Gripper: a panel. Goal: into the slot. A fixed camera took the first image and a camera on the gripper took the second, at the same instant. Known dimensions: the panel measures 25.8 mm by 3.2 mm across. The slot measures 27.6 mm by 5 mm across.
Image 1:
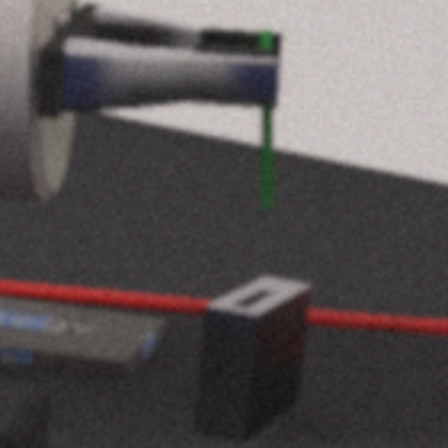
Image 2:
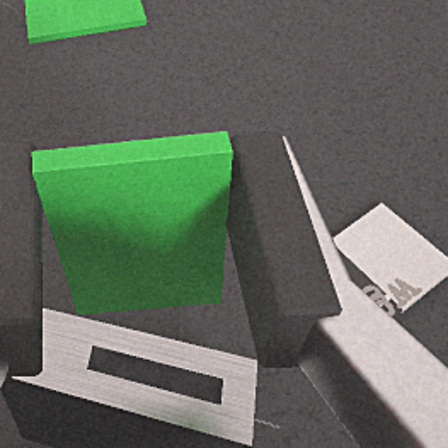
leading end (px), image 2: (147, 299)
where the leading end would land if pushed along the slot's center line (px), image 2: (154, 369)
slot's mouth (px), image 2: (153, 373)
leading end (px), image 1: (267, 202)
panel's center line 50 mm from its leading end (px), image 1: (266, 30)
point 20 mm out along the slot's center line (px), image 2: (149, 328)

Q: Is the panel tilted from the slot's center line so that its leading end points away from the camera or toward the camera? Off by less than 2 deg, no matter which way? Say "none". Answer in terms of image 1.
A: none
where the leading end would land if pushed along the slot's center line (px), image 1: (257, 299)
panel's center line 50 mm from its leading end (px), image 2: (129, 151)

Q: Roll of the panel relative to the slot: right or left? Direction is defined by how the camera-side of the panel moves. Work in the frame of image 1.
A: right

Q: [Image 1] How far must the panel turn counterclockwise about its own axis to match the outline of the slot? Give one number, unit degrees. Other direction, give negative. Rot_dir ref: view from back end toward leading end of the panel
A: -18
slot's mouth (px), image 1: (254, 298)

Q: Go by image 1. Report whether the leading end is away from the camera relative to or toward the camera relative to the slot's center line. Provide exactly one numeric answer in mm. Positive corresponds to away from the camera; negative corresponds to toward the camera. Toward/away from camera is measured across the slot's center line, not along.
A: 0

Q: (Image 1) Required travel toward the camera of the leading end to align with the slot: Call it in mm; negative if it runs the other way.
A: 0
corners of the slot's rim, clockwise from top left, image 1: (231, 305), (261, 289), (276, 292), (247, 308)
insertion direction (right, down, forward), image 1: [-0.12, 0.98, 0.19]
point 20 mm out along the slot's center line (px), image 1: (261, 232)
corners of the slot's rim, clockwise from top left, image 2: (92, 345), (223, 378), (220, 405), (86, 369)

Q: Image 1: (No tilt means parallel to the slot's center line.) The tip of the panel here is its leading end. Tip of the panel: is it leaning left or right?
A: Right.

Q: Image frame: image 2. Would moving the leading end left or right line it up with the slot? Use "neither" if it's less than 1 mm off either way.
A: neither

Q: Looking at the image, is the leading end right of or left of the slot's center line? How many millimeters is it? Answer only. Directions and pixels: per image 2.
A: 0 mm
